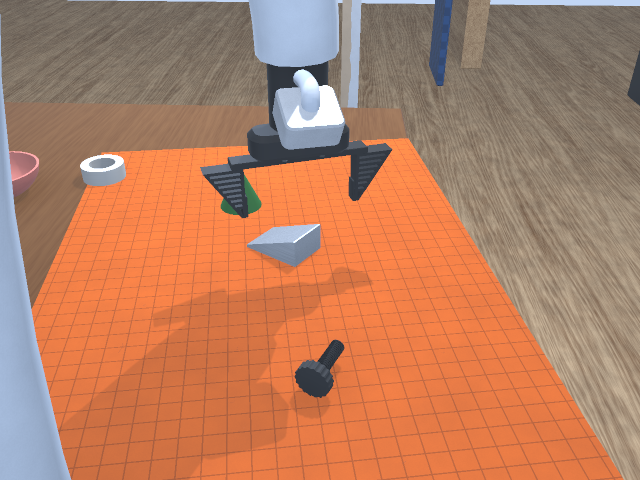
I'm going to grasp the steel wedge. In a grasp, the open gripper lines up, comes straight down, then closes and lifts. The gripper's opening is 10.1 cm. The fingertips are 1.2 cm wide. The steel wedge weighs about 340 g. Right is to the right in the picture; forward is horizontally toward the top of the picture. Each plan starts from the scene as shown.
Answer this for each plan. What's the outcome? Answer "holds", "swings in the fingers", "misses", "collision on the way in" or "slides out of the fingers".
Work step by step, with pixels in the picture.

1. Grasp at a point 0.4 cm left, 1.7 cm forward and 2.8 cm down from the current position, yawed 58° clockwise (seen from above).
Open fingertips: (260, 206) and (337, 240)
Their height above the table: 3.7 cm
Way in: clear.
Between the pads: nothing. They close 0.9 cm short of it.
Answer: misses

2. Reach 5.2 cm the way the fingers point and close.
Open fingertips: (250, 261) and (348, 244)
Their height above the table: 1.3 cm
Way in: clear.
The fingers overlap it by 1.5 cm from their tips.
They meet a corner or a slope.
That's too steep for friction to hold.
Answer: slides out of the fingers
